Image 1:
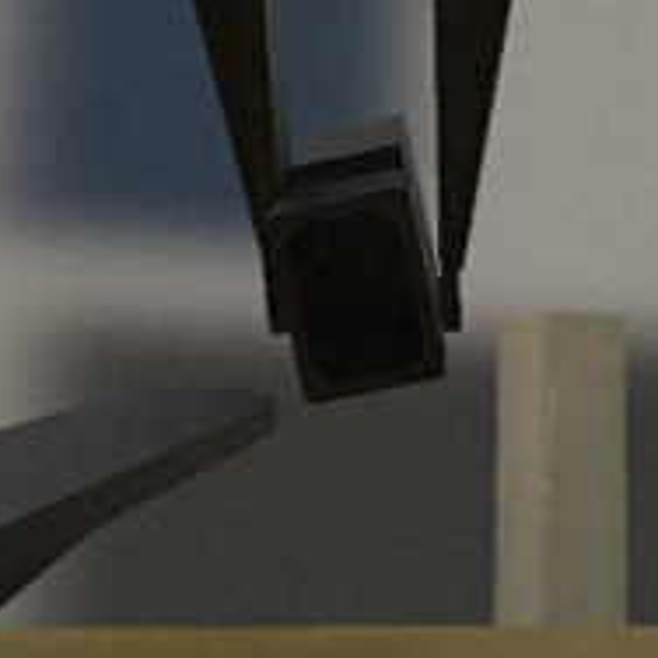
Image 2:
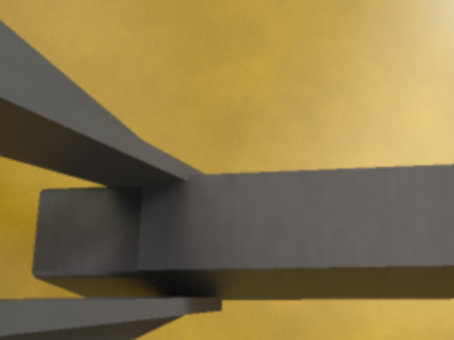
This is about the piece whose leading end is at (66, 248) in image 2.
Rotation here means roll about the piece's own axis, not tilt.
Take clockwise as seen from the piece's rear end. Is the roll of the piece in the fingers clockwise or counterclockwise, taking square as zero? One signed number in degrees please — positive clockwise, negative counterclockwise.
+11

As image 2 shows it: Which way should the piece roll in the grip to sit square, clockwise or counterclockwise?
counterclockwise

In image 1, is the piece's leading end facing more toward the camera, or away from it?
toward

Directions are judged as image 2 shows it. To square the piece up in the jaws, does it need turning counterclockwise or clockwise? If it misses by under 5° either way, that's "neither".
counterclockwise

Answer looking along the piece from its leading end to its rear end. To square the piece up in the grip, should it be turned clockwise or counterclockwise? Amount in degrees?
clockwise, 11°
